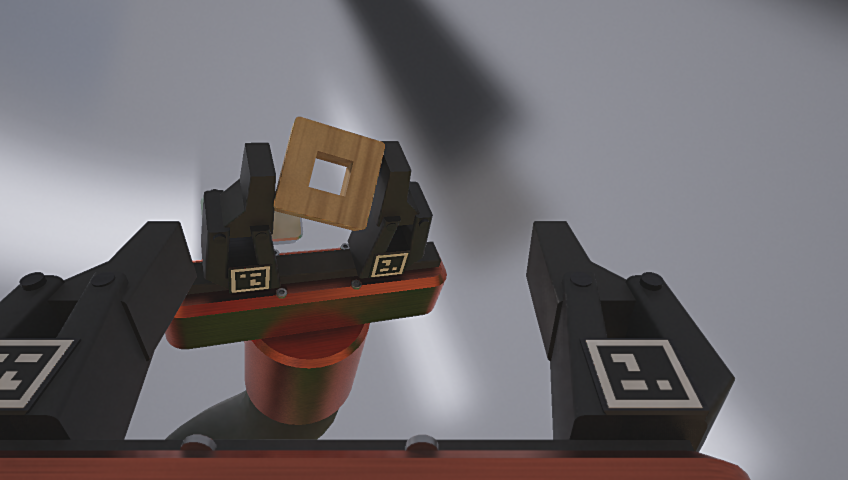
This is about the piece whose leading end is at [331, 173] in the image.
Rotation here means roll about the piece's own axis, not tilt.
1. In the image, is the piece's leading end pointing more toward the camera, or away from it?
Toward
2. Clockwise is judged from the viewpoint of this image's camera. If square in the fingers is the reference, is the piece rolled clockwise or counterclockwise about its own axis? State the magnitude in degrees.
Clockwise, 18 degrees
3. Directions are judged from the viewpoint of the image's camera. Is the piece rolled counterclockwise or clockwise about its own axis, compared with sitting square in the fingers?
Clockwise
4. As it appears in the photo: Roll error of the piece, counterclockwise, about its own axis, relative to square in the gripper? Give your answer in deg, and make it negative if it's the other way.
-18
